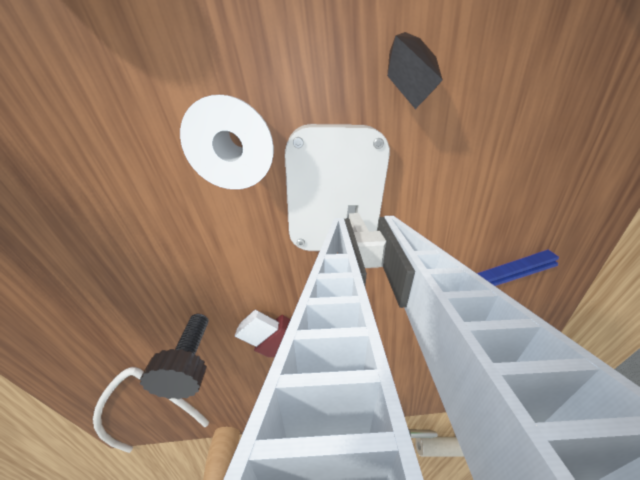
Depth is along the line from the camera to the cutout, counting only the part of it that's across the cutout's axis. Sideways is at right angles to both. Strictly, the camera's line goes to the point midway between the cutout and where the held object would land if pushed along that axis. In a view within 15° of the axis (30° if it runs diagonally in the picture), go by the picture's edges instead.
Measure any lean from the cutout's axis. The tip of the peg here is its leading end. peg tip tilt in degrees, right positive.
-3
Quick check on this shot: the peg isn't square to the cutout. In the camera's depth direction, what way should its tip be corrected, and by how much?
Toward the camera, 3°
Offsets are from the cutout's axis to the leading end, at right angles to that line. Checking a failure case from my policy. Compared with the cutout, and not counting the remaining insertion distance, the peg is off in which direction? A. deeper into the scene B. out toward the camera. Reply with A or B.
A
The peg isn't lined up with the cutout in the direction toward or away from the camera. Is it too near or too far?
Too far
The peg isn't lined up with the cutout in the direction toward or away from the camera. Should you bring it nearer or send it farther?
Nearer
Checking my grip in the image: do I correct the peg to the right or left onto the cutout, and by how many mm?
Right, 0.8 mm
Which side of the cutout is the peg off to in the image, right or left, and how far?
Left, 0.8 mm
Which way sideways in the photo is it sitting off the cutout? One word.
left
